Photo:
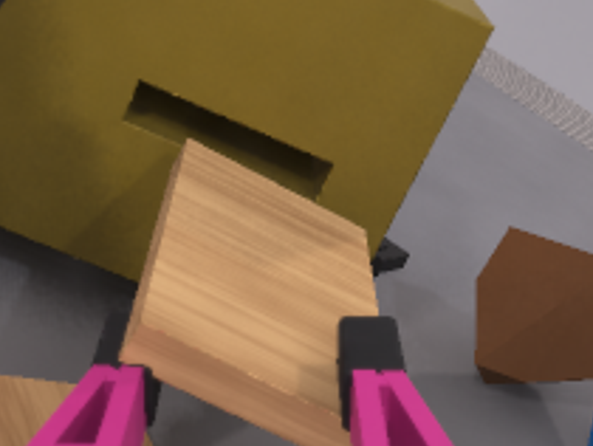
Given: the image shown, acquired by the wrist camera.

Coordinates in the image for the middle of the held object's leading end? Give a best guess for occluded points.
(269, 198)
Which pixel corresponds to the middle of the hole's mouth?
(228, 143)
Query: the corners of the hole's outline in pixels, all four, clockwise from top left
(139, 80), (333, 165), (314, 202), (122, 120)
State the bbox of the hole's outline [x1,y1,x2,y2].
[122, 80, 333, 202]
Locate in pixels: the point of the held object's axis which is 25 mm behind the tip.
(267, 244)
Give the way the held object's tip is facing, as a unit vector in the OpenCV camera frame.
[0.02, -0.43, 0.90]
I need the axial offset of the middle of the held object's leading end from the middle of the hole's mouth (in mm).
5.1 mm
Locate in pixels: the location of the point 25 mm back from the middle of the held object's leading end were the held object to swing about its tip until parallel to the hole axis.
(267, 244)
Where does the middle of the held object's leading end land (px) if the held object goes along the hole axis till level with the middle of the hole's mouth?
(269, 189)
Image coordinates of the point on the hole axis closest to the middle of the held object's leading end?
(227, 150)
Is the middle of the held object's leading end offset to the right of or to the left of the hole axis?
right
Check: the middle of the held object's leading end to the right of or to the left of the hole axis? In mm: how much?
right, 9.3 mm
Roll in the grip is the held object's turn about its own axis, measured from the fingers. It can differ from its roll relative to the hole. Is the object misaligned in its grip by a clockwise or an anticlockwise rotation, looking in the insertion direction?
Clockwise
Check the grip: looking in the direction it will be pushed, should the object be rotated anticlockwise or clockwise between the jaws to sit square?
It should be rotated anticlockwise between the jaws.
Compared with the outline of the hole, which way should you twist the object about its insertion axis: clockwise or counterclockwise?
Twist it counterclockwise.
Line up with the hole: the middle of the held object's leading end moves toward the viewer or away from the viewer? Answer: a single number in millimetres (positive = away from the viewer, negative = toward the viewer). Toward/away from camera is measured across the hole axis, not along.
-9.2
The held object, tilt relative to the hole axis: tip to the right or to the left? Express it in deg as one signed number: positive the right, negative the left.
0
